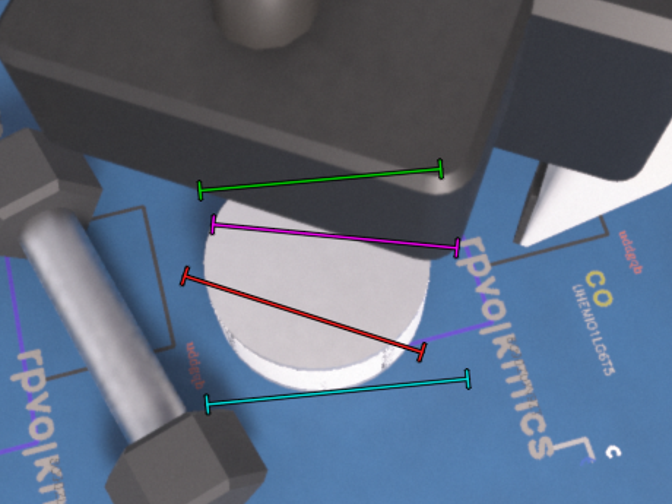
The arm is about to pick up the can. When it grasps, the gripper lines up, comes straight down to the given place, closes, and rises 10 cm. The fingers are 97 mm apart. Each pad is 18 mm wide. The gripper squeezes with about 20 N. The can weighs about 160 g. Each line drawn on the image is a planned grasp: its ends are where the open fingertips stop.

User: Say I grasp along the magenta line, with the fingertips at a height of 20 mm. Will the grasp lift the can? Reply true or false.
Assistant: true
